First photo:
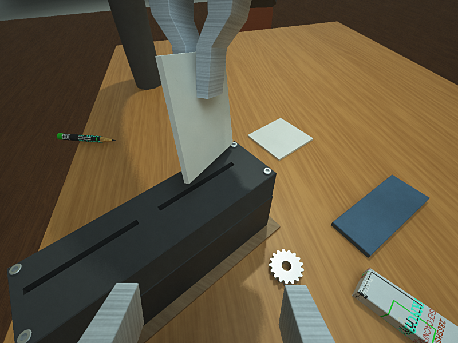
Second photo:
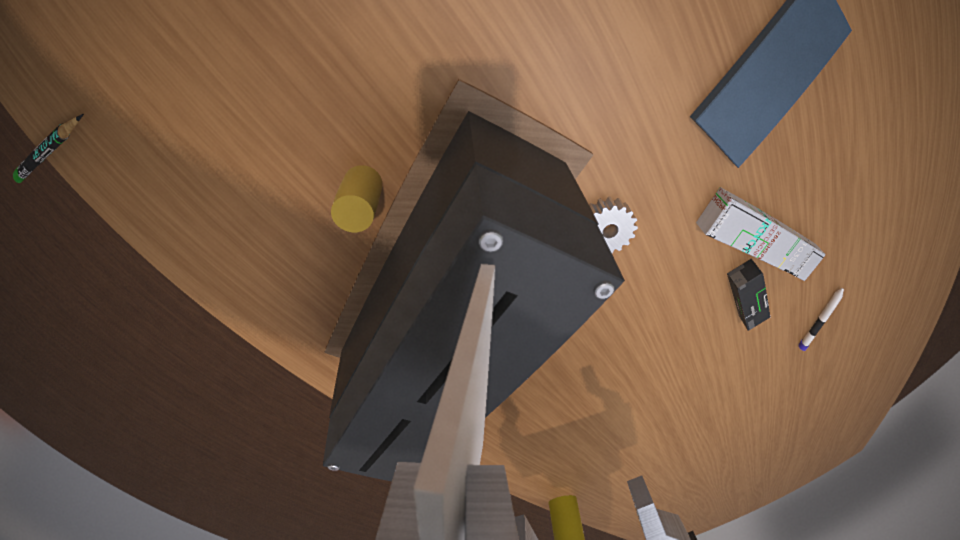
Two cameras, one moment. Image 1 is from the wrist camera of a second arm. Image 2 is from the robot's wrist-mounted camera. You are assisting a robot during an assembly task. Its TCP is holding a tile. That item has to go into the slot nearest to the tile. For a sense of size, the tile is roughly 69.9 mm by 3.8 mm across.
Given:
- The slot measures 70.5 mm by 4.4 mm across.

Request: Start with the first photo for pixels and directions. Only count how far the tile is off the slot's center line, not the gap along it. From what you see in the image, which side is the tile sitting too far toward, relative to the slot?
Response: The right
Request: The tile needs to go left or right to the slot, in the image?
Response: Left
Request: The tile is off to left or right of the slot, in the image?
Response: Right
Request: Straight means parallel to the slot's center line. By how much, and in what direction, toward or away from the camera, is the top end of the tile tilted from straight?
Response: 20° away from the camera
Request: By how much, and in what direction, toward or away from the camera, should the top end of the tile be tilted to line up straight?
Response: 20° toward the camera
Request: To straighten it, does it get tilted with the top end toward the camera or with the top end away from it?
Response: Top toward
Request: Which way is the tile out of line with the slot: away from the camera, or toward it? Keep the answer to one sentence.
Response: It is out of line away from the camera.
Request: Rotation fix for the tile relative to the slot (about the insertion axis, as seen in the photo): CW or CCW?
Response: CW
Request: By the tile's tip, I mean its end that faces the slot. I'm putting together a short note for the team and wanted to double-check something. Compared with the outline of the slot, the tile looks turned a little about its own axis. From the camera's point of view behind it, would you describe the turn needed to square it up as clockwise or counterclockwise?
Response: Clockwise
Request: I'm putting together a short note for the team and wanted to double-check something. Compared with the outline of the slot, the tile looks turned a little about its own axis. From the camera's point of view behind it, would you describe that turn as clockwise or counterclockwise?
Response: Counterclockwise
